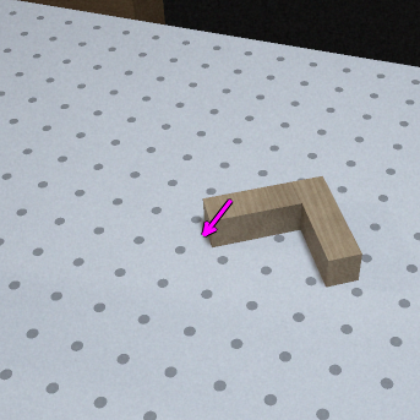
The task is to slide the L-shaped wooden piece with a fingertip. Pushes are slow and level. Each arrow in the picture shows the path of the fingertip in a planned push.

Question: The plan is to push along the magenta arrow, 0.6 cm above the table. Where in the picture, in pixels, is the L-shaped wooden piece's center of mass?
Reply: [291, 222]

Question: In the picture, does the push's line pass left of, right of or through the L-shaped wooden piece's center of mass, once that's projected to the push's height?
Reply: Left of it

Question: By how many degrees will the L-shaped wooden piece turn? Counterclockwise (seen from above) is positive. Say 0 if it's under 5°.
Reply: 18
